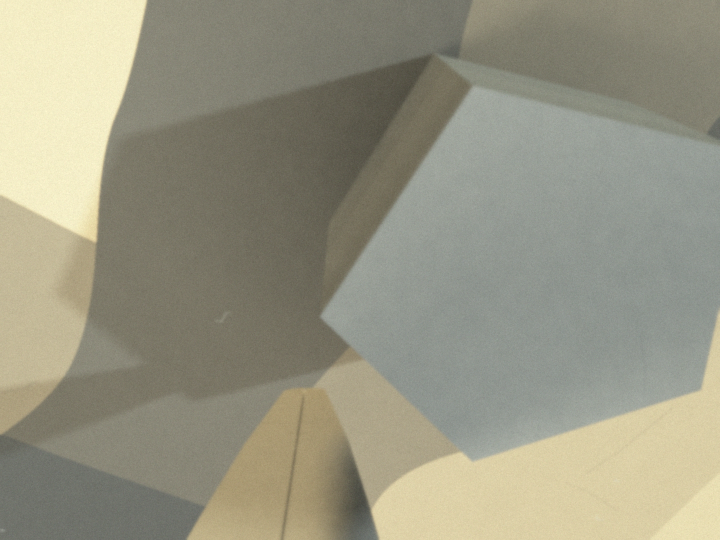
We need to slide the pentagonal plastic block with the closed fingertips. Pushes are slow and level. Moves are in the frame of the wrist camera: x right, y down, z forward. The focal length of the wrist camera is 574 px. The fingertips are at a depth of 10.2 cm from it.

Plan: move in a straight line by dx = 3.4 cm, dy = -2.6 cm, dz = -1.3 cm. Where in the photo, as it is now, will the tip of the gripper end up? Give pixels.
[518, 247]

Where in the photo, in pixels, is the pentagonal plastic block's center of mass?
[510, 246]

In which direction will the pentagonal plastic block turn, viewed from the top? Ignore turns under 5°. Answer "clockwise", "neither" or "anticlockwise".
neither
